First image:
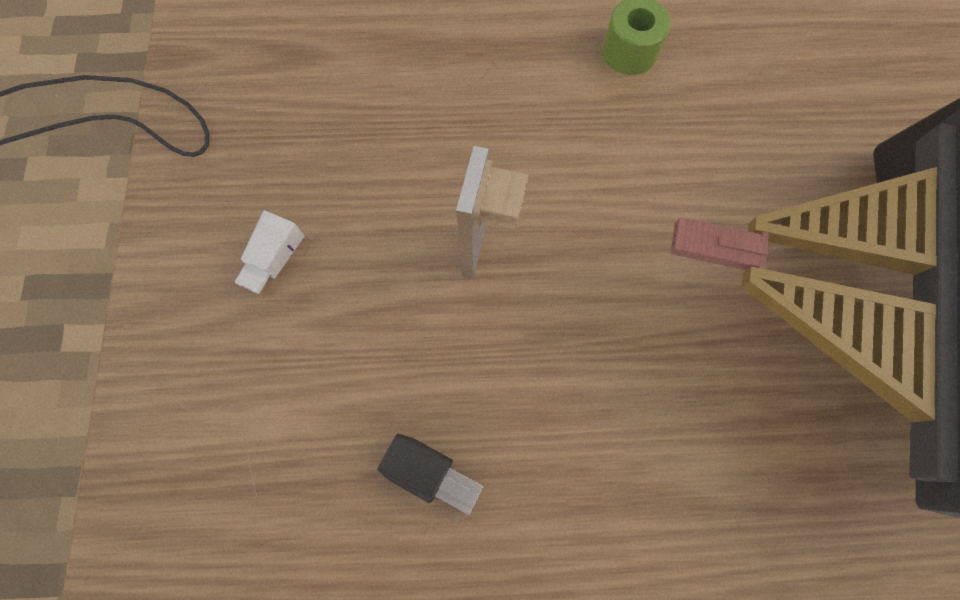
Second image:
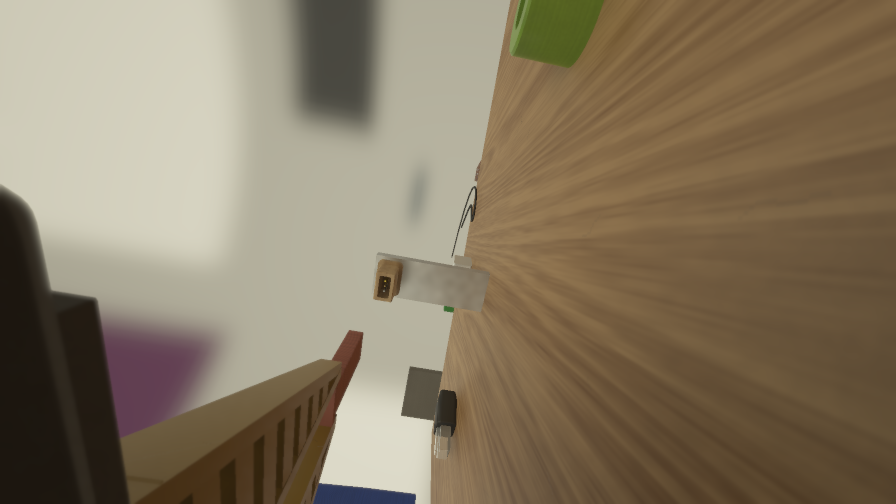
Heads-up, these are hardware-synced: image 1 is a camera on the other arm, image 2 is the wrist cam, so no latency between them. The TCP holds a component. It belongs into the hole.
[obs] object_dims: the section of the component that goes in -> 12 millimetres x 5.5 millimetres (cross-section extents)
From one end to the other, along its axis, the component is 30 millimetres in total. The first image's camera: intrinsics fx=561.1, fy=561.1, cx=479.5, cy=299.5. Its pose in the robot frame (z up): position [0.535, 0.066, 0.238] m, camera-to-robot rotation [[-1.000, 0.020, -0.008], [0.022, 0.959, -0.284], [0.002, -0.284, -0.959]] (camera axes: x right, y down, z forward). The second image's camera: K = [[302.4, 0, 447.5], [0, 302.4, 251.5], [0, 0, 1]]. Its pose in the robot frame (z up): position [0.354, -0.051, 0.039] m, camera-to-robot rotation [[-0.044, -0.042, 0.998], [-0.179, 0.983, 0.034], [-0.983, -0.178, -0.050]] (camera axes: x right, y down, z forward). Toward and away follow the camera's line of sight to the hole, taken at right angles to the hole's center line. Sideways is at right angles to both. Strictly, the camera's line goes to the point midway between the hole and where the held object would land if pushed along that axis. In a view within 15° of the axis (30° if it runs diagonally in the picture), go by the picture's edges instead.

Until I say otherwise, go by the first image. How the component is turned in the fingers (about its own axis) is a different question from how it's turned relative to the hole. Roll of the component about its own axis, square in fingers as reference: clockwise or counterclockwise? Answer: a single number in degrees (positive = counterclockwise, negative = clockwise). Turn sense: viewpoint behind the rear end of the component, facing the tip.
0
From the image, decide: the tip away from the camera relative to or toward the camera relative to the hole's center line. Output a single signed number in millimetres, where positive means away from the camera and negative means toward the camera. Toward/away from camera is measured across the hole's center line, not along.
0.0
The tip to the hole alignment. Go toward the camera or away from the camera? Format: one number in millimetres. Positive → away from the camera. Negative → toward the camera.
0.0
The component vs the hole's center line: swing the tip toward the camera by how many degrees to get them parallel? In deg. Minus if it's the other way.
0
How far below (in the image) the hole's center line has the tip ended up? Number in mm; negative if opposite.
0.0
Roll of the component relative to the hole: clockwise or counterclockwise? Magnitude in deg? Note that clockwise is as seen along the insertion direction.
0°
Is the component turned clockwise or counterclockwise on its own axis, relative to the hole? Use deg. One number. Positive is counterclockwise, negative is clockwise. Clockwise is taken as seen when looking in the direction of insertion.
0
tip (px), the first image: (674, 235)
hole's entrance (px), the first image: (522, 202)
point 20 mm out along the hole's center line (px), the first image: (579, 214)
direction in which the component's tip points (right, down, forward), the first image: [-0.97, -0.22, 0.06]
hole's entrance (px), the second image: (384, 287)
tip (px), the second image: (354, 344)
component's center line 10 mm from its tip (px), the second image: (346, 361)
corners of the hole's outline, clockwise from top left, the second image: (379, 275), (391, 277), (388, 298), (376, 297)
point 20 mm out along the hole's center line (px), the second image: (375, 304)
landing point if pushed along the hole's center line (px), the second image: (384, 287)
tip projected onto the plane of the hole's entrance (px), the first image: (522, 202)
